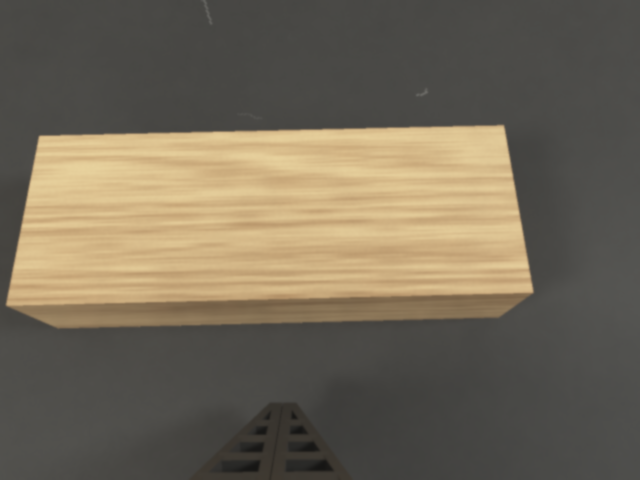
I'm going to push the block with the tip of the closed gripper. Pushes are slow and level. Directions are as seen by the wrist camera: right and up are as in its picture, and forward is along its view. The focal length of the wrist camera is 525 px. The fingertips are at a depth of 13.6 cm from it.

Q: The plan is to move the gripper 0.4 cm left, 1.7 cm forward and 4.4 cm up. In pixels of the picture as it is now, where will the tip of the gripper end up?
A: (273, 246)

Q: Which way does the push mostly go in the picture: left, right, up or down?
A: up

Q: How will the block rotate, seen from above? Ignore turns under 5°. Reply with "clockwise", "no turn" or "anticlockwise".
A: no turn

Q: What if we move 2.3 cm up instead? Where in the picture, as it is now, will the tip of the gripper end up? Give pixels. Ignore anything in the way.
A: (283, 326)

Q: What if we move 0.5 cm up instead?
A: (283, 398)

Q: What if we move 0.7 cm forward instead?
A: (285, 407)
